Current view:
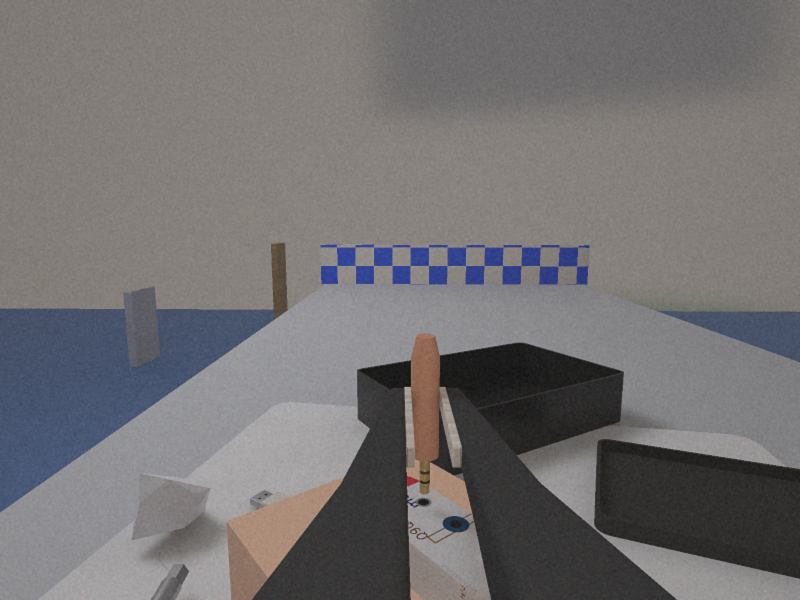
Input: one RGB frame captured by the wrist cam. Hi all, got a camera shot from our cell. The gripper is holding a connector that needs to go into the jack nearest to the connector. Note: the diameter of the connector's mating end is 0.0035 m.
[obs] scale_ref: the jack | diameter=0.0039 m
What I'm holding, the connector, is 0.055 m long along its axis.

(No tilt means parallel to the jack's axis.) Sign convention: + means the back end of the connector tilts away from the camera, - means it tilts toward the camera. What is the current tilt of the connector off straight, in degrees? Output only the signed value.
-2
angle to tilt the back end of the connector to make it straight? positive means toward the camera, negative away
-2°
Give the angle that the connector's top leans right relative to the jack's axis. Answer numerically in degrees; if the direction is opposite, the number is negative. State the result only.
0
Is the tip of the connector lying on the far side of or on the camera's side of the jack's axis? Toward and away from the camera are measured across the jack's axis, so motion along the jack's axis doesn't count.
Camera's side
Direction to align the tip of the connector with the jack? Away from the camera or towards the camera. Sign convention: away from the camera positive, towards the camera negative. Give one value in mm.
3.5
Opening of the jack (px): (423, 502)
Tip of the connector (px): (424, 492)
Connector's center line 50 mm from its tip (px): (425, 350)
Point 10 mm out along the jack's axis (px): (423, 475)
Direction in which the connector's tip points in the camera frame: [0.00, 0.98, 0.19]
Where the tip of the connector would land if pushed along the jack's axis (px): (424, 508)
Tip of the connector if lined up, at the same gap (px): (423, 487)
